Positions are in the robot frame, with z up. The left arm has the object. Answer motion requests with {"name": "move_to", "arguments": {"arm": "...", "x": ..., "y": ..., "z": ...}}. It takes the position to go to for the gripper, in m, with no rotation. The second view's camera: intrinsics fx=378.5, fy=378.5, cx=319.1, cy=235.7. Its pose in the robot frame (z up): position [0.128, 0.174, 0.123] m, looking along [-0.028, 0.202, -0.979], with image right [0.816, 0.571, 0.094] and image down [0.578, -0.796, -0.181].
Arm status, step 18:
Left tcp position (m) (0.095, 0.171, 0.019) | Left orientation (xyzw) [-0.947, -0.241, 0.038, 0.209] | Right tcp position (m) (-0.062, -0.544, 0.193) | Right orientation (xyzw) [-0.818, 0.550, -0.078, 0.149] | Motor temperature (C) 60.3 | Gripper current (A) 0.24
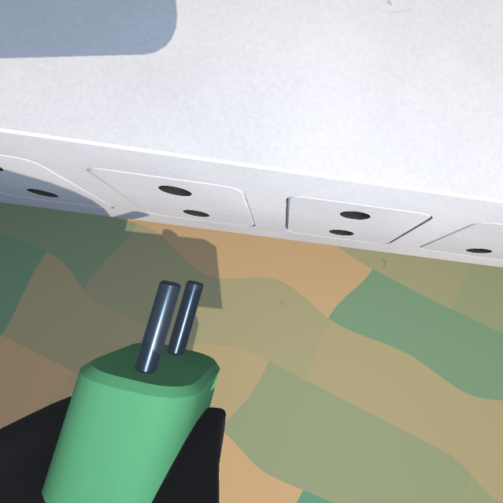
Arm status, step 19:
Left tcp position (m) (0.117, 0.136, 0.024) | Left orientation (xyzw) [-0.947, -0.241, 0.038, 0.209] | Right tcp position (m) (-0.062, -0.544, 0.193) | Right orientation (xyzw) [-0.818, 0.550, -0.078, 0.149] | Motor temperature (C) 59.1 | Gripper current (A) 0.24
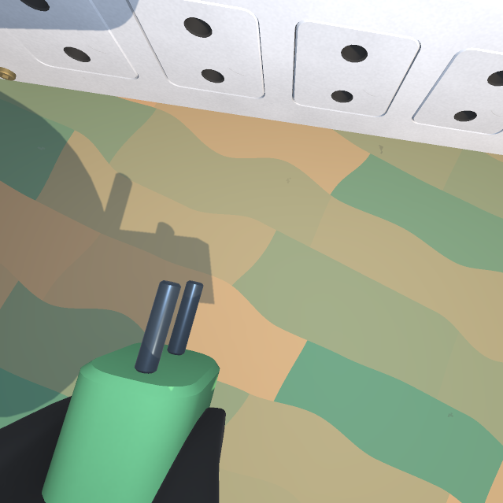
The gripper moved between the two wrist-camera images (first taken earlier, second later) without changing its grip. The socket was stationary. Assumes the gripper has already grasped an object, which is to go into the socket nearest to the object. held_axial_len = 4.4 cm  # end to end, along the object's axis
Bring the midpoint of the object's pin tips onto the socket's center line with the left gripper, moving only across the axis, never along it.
{"name": "move_to", "arguments": {"arm": "left", "x": 0.113, "y": 0.134, "z": 0.026}}

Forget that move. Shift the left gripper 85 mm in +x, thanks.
{"name": "move_to", "arguments": {"arm": "left", "x": 0.202, "y": 0.136, "z": 0.024}}

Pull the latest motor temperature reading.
59.1 C
